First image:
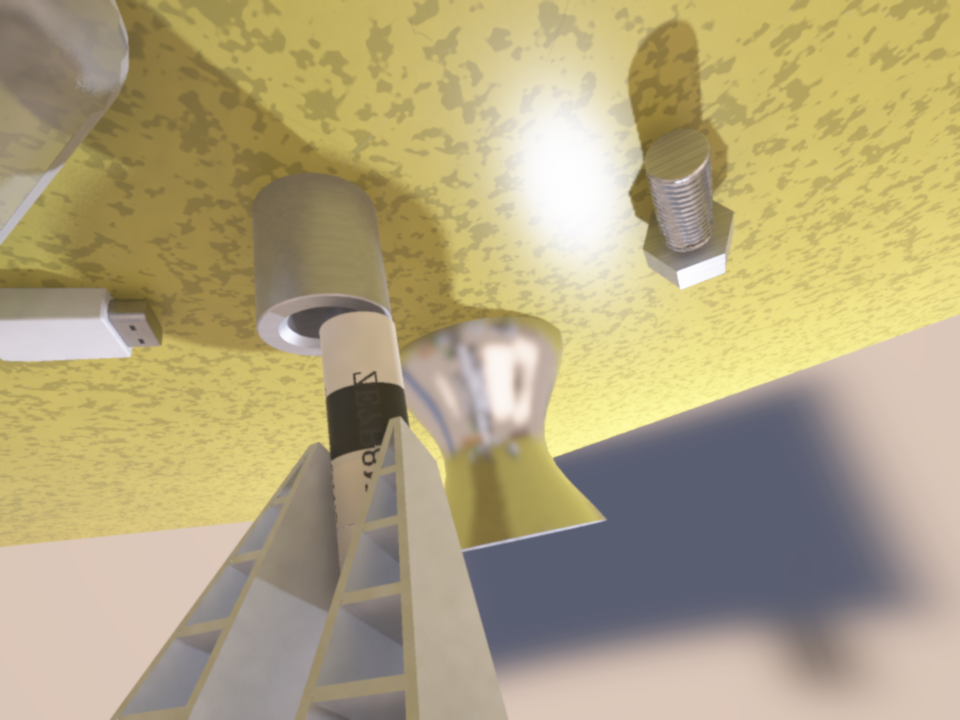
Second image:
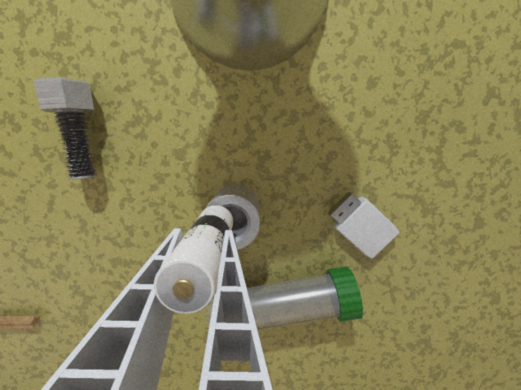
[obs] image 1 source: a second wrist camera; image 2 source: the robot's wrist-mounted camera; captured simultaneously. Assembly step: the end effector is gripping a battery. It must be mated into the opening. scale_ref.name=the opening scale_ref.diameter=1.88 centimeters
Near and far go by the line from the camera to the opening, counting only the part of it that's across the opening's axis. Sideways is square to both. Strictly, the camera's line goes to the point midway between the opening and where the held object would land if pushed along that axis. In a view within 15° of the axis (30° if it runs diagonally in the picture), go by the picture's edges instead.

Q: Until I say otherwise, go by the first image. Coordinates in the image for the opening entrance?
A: (327, 329)

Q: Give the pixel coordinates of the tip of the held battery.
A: (357, 328)

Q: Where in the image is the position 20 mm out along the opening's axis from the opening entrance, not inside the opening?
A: (334, 403)

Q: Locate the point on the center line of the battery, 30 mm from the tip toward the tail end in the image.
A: (371, 445)

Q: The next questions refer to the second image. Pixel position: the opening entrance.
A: (230, 223)

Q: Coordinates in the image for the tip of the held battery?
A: (216, 221)

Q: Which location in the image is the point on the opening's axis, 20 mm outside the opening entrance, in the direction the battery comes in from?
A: (226, 236)

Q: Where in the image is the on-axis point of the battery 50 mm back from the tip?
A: (195, 264)

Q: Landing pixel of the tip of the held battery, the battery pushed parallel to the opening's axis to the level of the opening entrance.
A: (216, 220)

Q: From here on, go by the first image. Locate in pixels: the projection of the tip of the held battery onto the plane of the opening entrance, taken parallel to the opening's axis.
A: (356, 321)

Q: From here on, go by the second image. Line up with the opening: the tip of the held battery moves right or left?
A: right

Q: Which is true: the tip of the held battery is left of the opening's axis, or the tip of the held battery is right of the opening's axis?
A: left

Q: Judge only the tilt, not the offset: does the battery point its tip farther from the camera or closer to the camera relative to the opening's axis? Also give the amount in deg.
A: 0°
